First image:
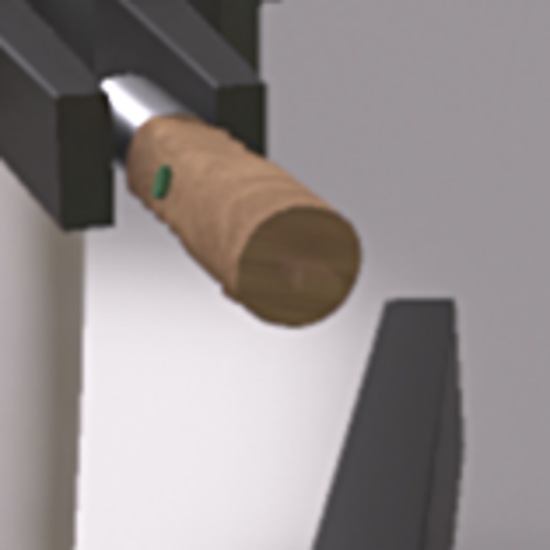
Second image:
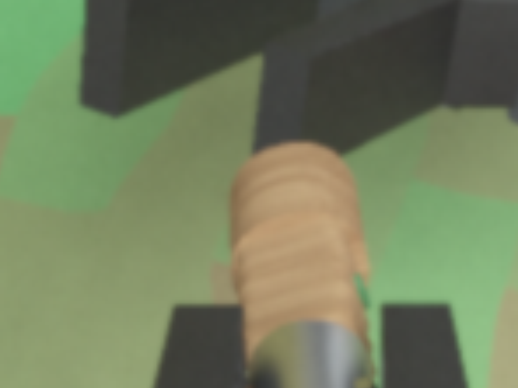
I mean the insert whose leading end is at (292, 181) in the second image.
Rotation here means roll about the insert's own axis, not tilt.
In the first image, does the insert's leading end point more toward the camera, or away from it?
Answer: toward
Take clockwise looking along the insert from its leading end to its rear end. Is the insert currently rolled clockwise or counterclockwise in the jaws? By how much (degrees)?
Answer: clockwise, 17 degrees
